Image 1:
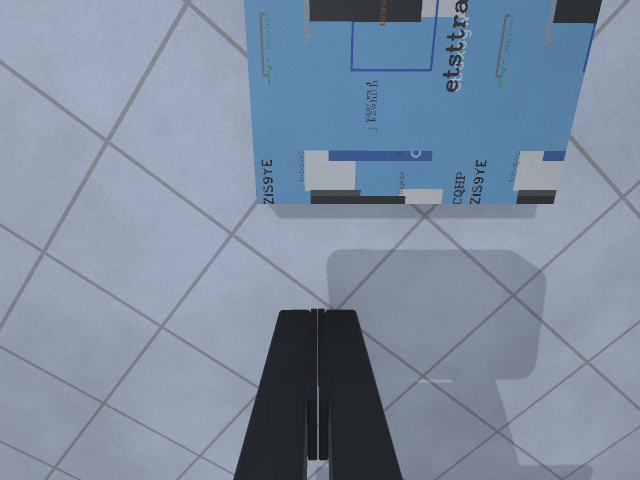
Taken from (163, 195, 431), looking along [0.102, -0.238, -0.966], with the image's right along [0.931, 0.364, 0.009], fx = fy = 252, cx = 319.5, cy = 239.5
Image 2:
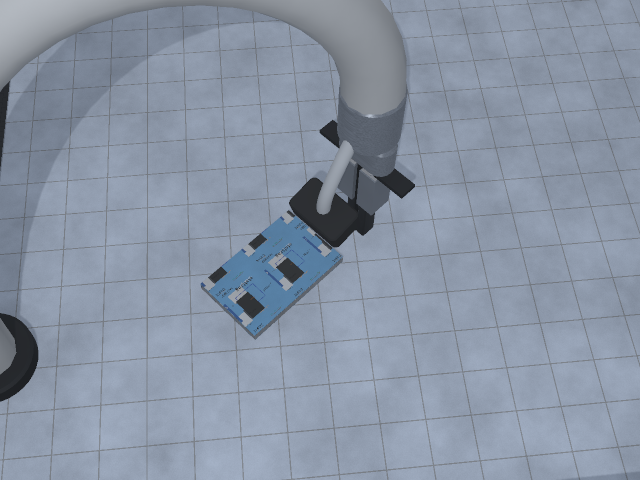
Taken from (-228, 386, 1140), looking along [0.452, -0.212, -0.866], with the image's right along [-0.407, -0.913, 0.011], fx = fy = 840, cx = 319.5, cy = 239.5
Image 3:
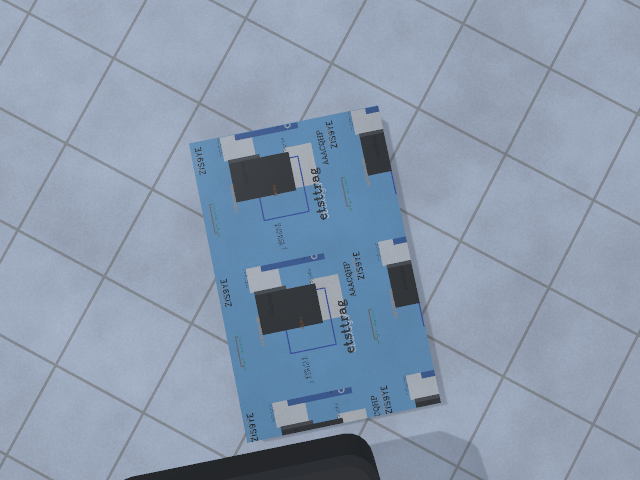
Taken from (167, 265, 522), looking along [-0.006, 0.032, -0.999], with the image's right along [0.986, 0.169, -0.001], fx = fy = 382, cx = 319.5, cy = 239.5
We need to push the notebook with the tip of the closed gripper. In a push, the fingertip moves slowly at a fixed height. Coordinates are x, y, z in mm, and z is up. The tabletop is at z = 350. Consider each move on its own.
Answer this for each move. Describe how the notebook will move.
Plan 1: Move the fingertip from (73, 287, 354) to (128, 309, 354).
It slides, and turns clockwise by about 20° (seen from above).
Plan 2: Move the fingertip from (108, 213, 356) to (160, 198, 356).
It slides, and turns counterclockwise by about 20° (seen from above).
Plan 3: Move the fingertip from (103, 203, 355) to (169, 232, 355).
It slides, and turns counterclockwise by about 25° (seen from above).
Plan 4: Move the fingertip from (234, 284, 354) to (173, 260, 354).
It slides along with almost no turn.
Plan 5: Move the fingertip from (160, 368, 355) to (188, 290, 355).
It slides, and turns clockwise by about 15° (seen from above).
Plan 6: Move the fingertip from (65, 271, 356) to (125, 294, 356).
It slides, and turns clockwise by about 15° (seen from above).
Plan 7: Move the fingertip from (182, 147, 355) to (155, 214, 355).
It slides, and turns clockwise by about 5° (seen from above).
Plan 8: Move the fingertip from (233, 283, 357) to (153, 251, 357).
It slides along with almost no turn.
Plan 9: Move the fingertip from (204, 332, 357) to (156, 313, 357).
It slides, and turns counterclockwise by about 25° (seen from above).
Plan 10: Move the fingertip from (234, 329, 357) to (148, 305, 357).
It slides, and turns counterclockwise by about 30° (seen from above).
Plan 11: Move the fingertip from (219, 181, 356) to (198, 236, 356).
It slides, and turns counterclockwise by about 5° (seen from above).
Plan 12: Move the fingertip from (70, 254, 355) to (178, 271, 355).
It slides, and turns clockwise by about 25° (seen from above).
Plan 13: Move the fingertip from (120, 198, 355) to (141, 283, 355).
It slides, and turns clockwise by about 15° (seen from above).
